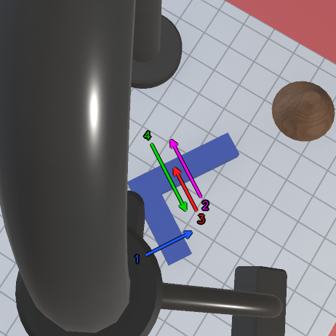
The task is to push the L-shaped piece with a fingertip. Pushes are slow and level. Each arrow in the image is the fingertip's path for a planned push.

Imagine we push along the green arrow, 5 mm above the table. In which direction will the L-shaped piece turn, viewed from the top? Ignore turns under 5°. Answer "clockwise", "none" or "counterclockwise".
none
